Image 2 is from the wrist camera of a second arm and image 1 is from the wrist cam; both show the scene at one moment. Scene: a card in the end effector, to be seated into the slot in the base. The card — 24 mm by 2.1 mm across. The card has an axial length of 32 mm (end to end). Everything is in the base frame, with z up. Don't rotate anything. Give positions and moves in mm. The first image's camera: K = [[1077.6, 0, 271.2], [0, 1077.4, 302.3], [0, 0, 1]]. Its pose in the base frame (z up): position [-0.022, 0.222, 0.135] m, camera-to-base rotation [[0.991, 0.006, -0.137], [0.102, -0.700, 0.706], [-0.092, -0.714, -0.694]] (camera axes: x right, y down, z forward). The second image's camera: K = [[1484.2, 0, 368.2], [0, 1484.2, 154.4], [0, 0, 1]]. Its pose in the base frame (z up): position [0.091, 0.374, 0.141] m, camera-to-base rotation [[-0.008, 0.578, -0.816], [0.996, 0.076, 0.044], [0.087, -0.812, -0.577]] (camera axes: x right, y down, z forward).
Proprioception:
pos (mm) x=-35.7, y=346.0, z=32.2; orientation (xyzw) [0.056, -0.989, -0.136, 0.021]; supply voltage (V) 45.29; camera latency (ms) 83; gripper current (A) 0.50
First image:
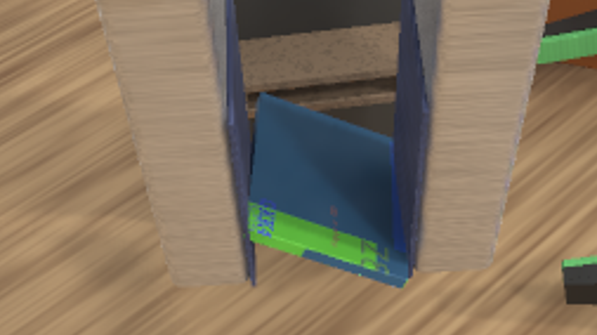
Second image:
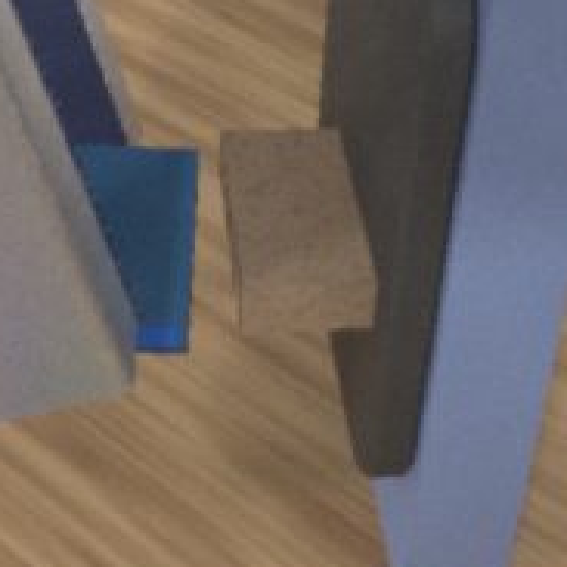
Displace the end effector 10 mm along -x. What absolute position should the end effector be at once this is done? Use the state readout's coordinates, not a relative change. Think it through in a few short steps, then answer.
Now at x=-35.7, y=346.0, z=32.2
Move by x=-10.0, y=0.0, z=0.0
x: -35.7 - 10.0 = -45.7
y: 346.0 + 0.0 = 346.0
z: 32.2 + 0.0 = 32.2
=> x=-45.7, y=346.0, z=32.2

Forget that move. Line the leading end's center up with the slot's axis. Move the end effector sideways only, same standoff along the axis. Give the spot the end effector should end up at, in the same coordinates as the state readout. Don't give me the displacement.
x=-36.0, y=346.0, z=35.0
